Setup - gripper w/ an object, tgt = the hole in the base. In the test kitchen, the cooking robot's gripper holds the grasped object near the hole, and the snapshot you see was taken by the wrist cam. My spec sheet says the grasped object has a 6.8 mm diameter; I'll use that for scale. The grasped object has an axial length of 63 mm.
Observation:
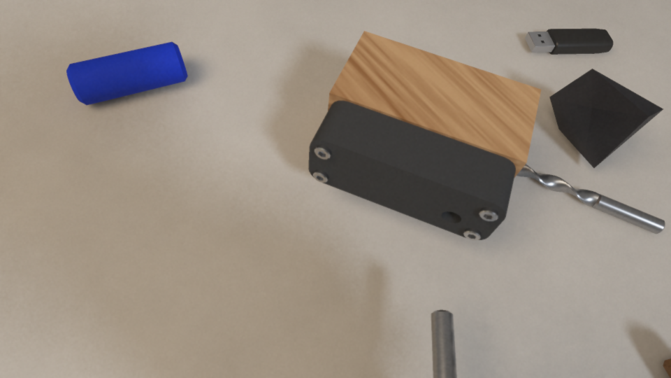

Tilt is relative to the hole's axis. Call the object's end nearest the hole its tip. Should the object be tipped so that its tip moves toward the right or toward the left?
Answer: Its tip should move toward the right.
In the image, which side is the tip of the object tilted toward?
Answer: Left
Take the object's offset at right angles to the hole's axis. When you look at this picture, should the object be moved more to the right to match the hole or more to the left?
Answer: left
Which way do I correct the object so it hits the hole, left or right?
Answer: left
